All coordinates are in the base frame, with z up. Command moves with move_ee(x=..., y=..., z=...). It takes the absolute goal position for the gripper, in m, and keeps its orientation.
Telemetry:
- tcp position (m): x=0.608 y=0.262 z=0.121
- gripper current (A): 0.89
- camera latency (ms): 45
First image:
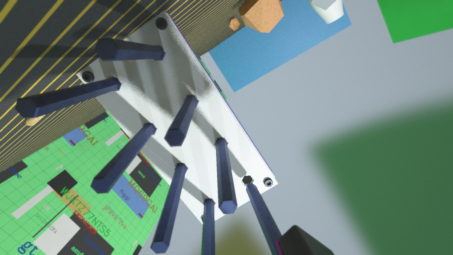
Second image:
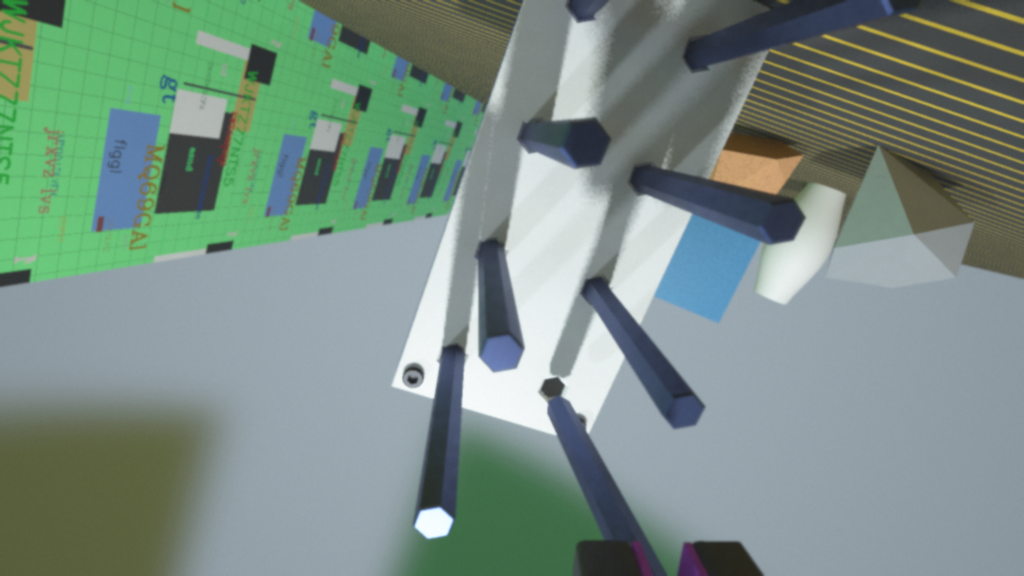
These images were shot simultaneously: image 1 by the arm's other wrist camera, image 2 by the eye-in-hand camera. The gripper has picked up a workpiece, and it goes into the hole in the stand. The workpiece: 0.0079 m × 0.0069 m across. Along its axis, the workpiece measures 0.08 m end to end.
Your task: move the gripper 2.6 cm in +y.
move_ee(x=0.608, y=0.288, z=0.121)
